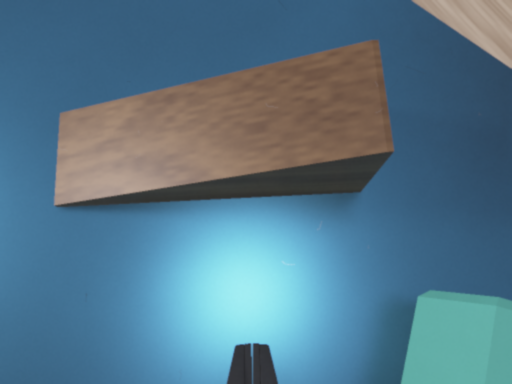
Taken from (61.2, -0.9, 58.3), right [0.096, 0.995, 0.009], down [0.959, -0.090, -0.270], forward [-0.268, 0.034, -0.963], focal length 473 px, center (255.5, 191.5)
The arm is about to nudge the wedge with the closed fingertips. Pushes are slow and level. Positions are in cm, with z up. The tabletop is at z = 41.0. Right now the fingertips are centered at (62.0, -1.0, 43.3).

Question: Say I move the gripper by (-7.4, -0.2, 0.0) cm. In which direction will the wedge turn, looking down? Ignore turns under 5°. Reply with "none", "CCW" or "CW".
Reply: CW
